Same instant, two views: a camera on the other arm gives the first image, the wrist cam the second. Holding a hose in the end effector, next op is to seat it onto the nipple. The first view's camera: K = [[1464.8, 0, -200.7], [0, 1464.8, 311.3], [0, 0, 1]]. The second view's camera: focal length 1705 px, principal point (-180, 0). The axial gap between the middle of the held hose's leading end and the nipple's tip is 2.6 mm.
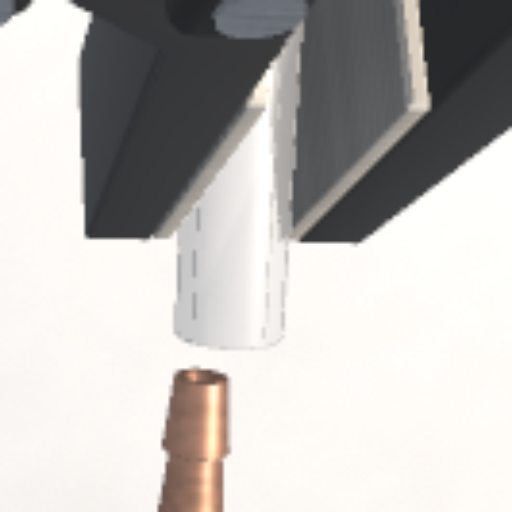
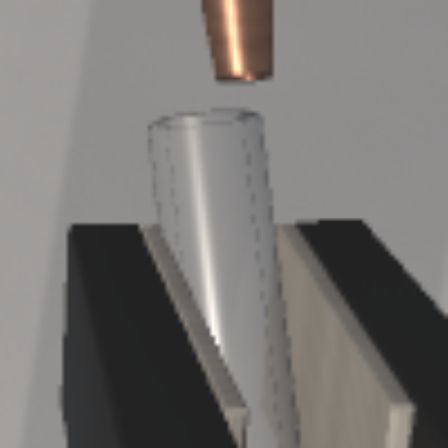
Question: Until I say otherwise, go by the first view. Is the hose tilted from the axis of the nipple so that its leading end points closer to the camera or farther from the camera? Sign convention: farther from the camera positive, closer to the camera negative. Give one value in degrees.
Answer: -0.2

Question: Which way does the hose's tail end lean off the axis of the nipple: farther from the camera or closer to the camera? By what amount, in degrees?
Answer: 0.2° farther

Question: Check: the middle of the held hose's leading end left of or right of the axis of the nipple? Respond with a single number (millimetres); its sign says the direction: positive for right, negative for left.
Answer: 2

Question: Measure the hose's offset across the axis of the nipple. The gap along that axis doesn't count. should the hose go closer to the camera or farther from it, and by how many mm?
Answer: closer to the camera, 3 mm

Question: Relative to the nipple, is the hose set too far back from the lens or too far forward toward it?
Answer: Too far back from the lens, 3 mm.
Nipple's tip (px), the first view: (201, 376)
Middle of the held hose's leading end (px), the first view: (228, 336)
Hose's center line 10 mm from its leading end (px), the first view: (234, 216)
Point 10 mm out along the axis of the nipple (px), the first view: (210, 255)
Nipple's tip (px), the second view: (244, 77)
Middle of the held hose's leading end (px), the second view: (203, 118)
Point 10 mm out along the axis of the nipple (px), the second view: (257, 211)
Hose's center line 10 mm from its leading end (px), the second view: (218, 250)
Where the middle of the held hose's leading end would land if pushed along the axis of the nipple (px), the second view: (200, 85)
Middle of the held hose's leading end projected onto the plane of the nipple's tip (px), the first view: (225, 366)

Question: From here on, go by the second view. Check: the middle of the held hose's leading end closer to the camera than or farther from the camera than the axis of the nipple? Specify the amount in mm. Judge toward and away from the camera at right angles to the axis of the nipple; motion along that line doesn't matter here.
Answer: 2 mm farther
